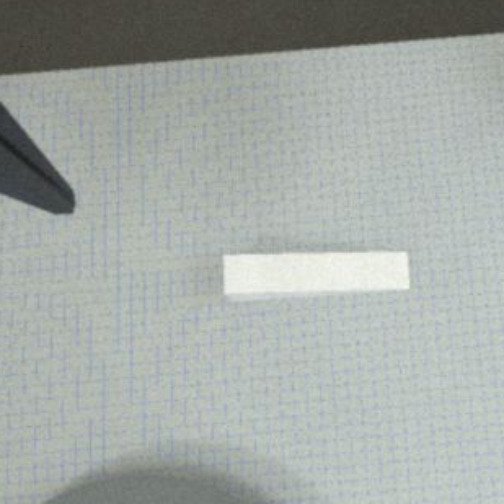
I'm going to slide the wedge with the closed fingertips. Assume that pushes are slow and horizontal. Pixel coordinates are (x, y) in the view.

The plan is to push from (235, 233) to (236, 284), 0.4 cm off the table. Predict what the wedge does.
It slides, and turns counterclockwise by about 20° (seen from above).
